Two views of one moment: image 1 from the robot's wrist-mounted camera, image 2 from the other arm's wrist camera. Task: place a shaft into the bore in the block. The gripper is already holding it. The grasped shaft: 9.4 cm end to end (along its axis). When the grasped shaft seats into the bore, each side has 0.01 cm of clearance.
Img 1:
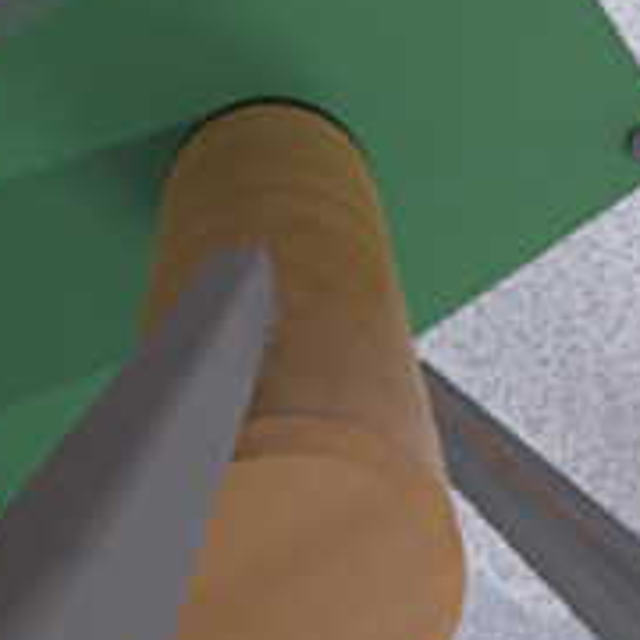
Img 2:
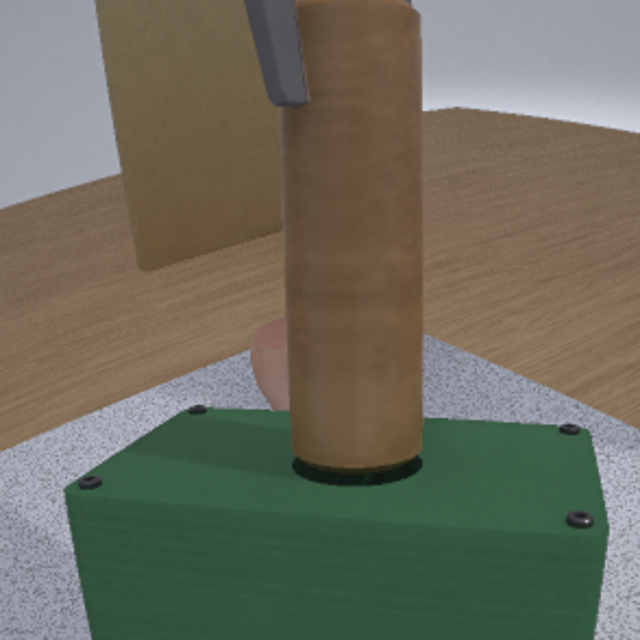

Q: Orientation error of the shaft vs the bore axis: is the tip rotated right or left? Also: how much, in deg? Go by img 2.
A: 0°
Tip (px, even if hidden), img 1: [270, 201]
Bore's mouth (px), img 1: [270, 197]
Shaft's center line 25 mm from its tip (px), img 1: [272, 268]
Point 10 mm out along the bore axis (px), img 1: [270, 221]
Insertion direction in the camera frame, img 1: [-0.13, -0.21, 0.97]
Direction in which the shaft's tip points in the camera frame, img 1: [-0.13, -0.21, 0.97]
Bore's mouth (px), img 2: [357, 462]
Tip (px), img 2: [357, 453]
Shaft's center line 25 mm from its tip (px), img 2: [355, 340]
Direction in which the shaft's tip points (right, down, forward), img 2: [0.02, 0.93, 0.37]
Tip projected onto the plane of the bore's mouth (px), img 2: [357, 462]
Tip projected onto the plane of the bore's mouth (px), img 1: [270, 197]
